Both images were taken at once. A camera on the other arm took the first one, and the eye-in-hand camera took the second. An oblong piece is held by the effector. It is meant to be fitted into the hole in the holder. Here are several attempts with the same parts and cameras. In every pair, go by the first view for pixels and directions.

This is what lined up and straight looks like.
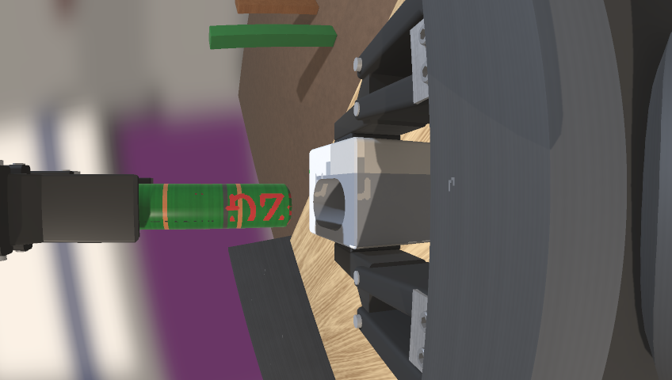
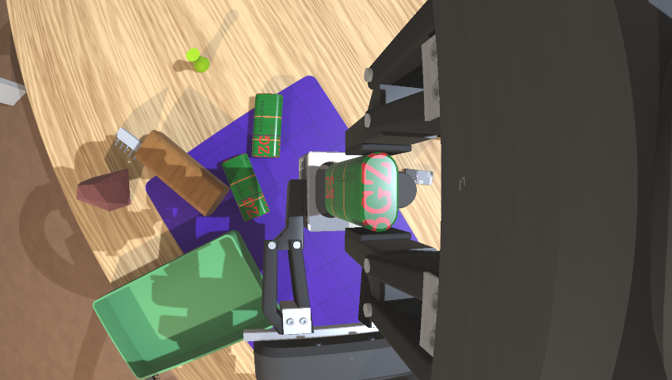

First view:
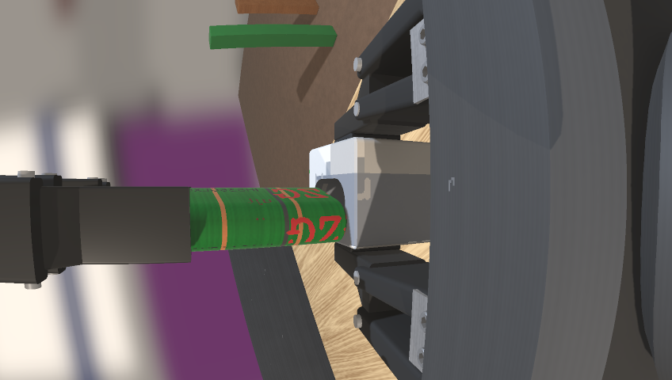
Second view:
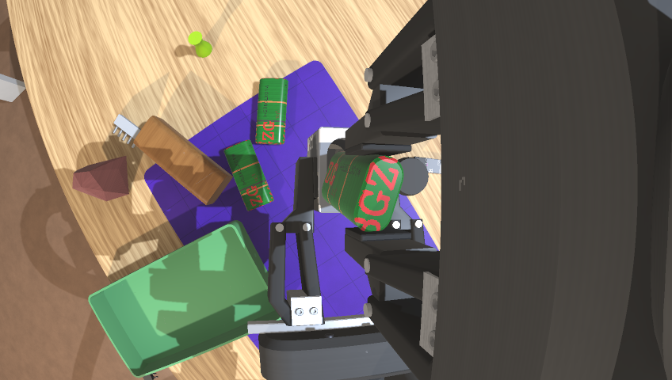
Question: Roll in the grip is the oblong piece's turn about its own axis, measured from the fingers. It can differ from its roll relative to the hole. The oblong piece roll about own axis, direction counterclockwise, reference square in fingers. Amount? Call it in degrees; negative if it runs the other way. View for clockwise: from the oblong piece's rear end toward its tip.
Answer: -15.9

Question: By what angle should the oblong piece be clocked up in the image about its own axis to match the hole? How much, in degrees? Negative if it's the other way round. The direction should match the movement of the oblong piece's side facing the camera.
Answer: 15.9

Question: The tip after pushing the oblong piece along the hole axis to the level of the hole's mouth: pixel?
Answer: (332, 213)

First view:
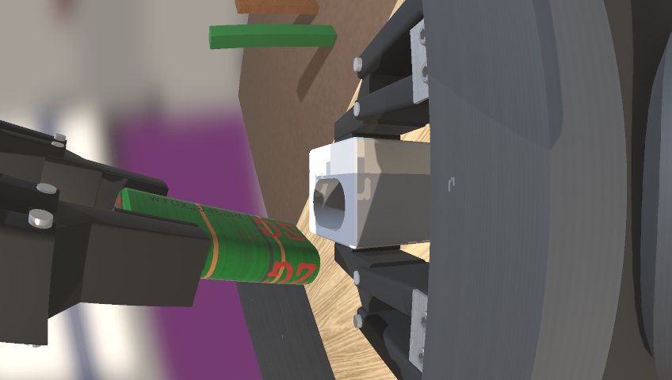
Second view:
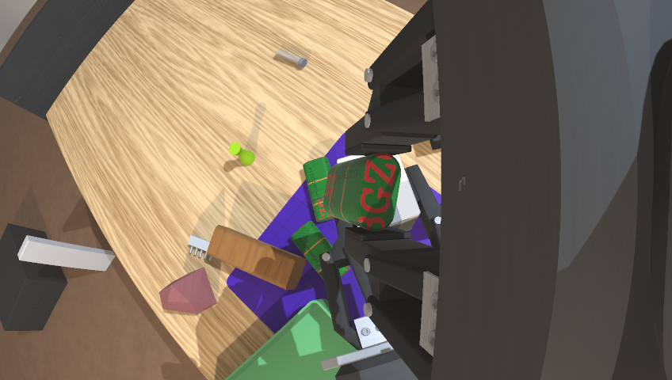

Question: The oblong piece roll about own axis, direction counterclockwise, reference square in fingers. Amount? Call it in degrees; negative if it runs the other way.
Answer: -9.9

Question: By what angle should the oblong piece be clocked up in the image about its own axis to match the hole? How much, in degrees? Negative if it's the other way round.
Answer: 25.3

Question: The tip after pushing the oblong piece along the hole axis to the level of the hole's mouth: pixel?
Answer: (327, 250)

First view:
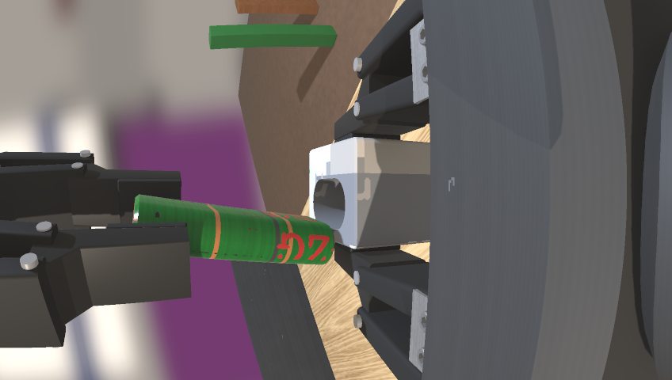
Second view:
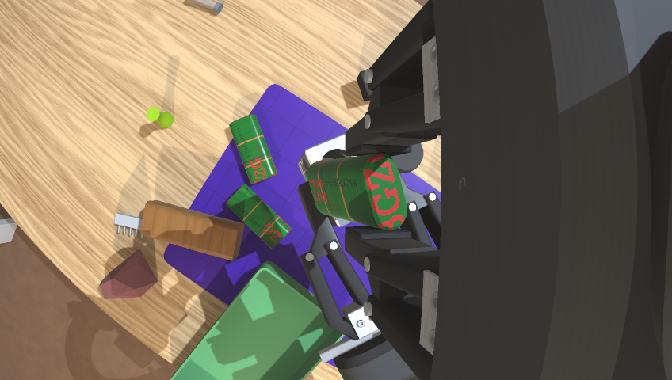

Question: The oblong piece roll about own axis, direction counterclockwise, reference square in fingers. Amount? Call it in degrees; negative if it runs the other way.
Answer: 17.7

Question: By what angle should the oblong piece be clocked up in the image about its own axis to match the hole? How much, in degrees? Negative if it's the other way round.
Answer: 5.6

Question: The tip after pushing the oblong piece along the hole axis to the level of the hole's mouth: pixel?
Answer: (328, 238)

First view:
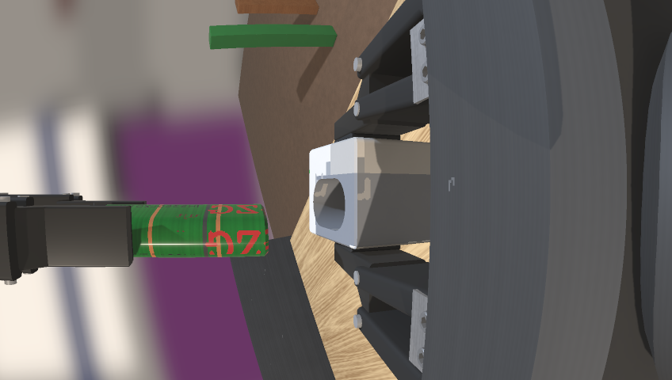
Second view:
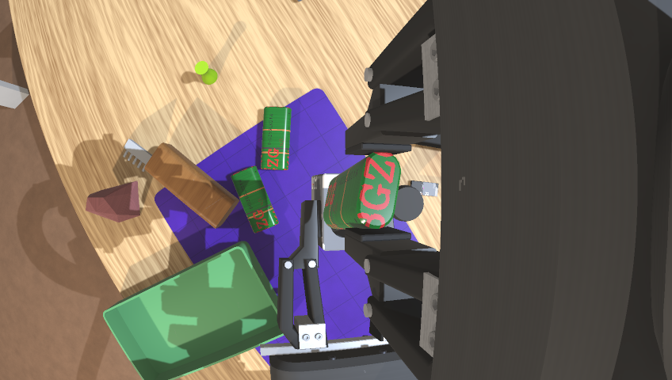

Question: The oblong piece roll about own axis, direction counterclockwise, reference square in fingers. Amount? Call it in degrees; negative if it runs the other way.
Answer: -12.6

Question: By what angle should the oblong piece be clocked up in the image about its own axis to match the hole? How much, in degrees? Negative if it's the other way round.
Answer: 12.6

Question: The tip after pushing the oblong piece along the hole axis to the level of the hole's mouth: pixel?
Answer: (321, 226)
